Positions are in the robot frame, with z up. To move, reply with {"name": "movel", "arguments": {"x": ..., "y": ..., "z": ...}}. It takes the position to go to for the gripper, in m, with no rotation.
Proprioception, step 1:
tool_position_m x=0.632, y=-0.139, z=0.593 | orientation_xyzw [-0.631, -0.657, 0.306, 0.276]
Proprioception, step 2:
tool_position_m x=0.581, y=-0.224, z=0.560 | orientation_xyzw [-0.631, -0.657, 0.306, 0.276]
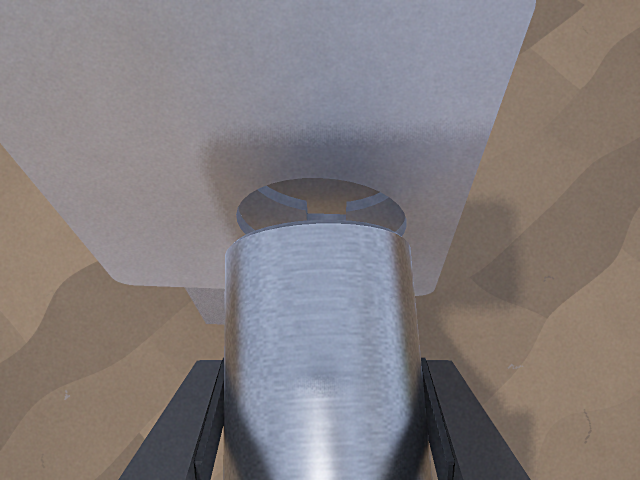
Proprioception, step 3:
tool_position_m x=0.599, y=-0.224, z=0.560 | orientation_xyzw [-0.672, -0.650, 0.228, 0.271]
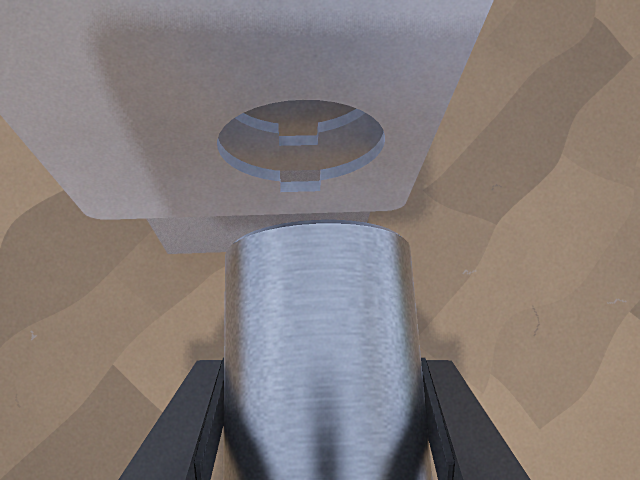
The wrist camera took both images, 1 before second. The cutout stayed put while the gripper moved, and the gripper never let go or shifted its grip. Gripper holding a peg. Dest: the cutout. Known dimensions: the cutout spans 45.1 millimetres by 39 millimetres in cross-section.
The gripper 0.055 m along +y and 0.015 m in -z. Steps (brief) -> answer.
Now at x=0.599, y=-0.224, z=0.560
Move by x=0.000, y=0.055, z=-0.015
x: 0.599 + 0.000 = 0.599
y: -0.224 + 0.055 = -0.169
z: 0.560 - 0.015 = 0.545
Answer: {"name": "movel", "arguments": {"x": 0.599, "y": -0.169, "z": 0.545}}
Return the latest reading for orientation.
[-0.672, -0.650, 0.228, 0.271]
